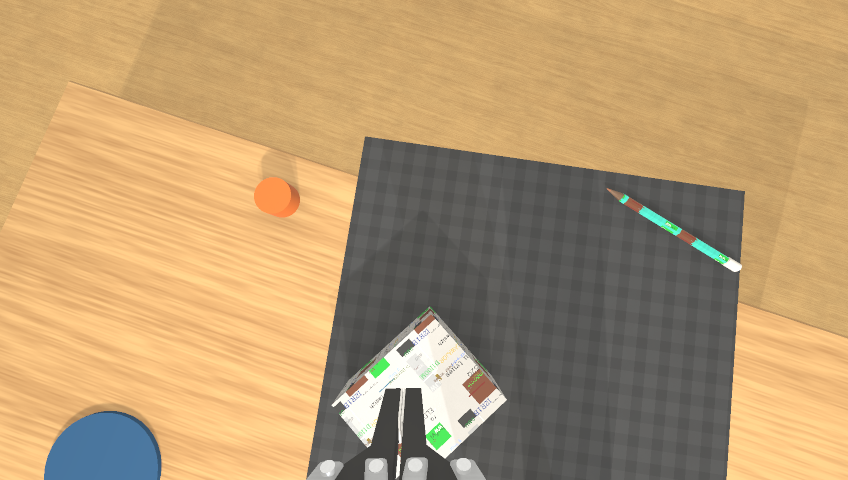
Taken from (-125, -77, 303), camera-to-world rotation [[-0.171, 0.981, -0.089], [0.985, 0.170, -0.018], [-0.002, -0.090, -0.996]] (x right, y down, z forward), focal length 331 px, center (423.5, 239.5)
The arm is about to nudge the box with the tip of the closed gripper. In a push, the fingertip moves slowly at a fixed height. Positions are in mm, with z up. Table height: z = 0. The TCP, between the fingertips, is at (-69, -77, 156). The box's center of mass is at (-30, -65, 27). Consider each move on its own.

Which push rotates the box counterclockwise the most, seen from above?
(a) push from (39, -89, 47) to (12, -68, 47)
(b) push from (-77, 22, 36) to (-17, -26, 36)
(a)
